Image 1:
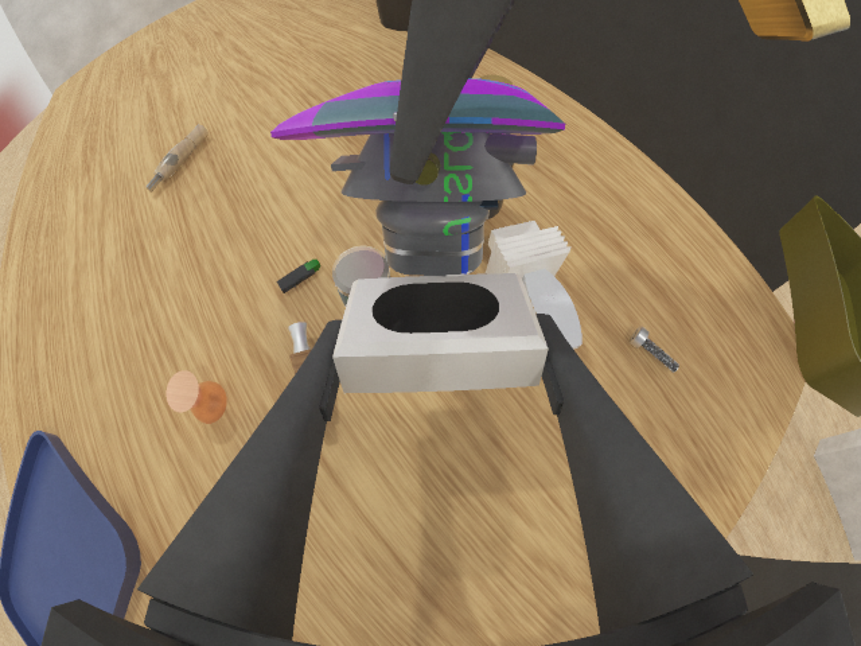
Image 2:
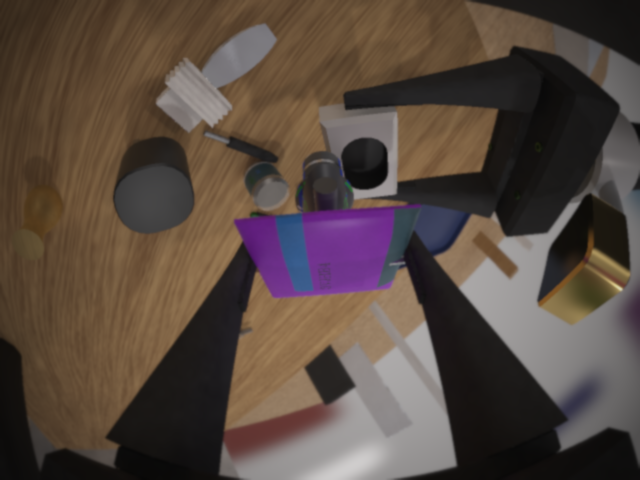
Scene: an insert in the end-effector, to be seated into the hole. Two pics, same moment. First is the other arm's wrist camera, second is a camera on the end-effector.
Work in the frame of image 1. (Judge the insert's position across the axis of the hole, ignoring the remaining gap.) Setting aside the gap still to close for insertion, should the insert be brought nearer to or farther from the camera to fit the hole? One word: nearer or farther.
nearer
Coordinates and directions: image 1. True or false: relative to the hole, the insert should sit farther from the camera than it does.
False
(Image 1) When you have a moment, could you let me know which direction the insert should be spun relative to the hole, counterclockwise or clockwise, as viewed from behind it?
Counterclockwise
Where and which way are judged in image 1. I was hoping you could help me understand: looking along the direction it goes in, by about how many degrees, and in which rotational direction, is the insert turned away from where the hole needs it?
8° clockwise
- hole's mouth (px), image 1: (435, 305)
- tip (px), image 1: (434, 260)
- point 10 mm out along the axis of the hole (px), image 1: (434, 273)
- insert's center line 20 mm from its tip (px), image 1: (431, 201)
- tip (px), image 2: (322, 174)
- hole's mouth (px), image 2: (365, 165)
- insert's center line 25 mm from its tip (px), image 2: (325, 213)
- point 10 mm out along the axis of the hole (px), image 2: (368, 180)
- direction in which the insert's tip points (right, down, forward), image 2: [-0.06, -0.83, 0.56]
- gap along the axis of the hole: 1.7 mm
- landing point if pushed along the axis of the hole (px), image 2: (322, 171)
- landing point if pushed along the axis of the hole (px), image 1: (434, 265)
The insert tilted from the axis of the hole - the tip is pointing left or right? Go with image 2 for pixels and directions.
left
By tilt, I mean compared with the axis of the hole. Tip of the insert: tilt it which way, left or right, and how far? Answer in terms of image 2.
3° to the right
